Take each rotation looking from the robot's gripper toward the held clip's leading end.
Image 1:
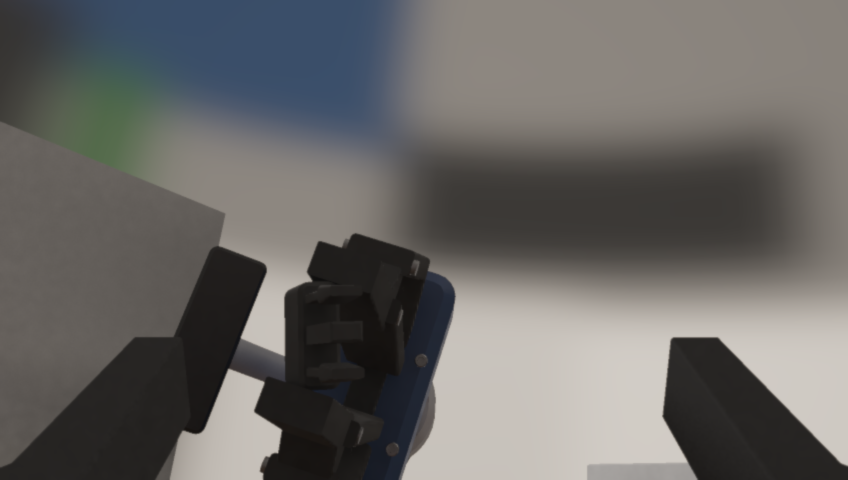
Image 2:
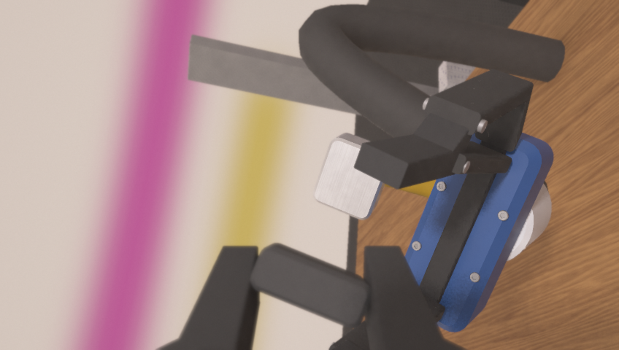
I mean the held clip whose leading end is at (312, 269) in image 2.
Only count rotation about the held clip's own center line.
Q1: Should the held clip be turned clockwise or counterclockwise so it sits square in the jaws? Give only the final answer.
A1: counterclockwise
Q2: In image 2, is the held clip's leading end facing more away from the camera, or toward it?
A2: away
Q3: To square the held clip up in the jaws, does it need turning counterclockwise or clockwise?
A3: counterclockwise
